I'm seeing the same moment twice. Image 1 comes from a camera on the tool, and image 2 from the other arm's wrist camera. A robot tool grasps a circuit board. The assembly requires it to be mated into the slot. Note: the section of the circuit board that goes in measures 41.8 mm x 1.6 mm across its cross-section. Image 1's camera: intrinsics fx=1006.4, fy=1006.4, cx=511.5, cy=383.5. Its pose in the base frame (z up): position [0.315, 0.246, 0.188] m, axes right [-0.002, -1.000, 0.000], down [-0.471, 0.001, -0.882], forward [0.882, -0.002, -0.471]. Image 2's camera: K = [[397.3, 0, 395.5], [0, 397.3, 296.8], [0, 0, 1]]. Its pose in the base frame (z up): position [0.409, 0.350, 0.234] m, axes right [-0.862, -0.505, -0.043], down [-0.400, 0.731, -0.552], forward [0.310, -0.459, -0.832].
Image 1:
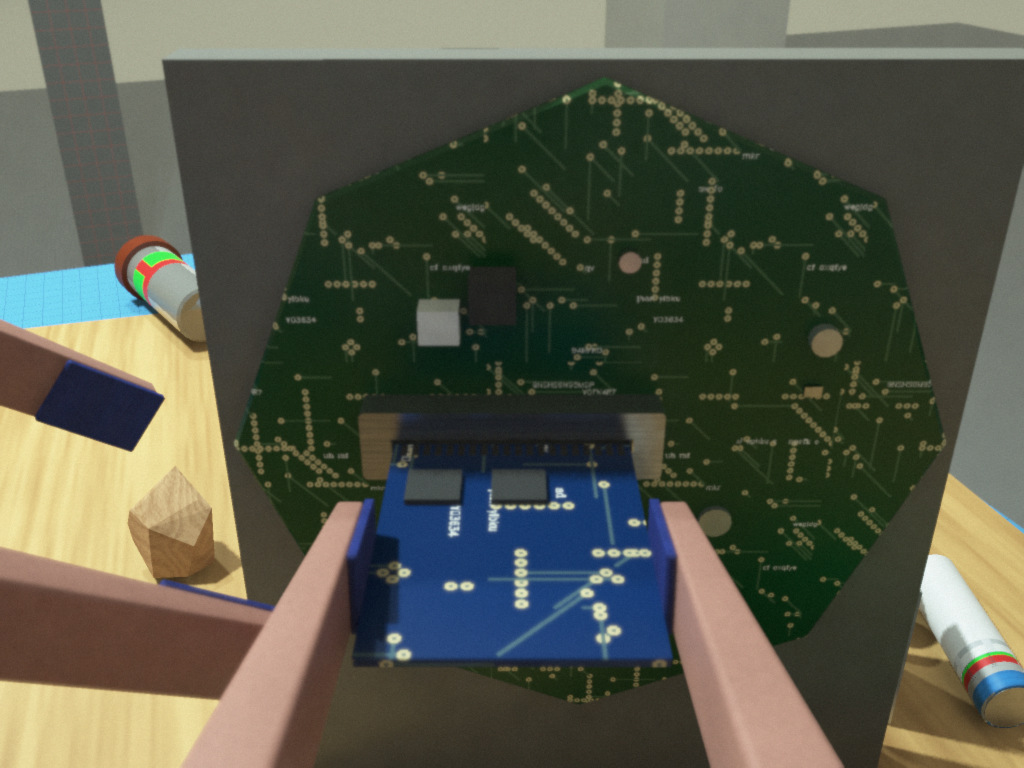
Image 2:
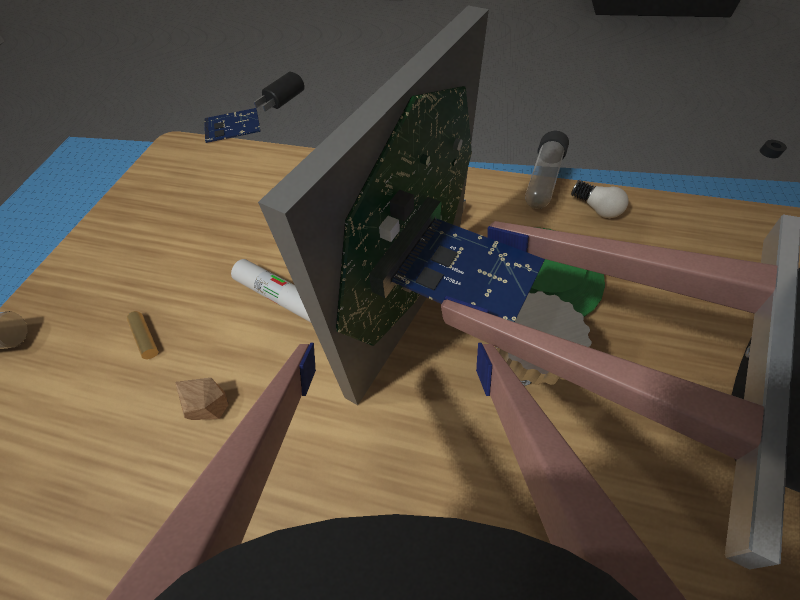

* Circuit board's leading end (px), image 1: [512, 447]
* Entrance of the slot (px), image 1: [512, 447]
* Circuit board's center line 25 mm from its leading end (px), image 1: [512, 531]
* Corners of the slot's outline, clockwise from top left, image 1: [391, 440], [632, 440], [631, 453], [392, 453]
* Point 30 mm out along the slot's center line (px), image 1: [512, 551]
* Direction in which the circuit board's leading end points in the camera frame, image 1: [0.00, -0.46, 0.89]
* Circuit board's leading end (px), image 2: [414, 248]
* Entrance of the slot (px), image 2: [414, 248]
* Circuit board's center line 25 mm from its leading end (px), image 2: [464, 268]
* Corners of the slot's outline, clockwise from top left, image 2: [435, 216], [435, 220], [390, 282], [390, 279]
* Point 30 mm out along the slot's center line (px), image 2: [474, 272]
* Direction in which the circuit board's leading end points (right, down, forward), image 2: [-0.86, -0.40, 0.32]
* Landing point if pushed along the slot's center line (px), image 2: [414, 248]
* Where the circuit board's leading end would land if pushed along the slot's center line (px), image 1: [511, 447]
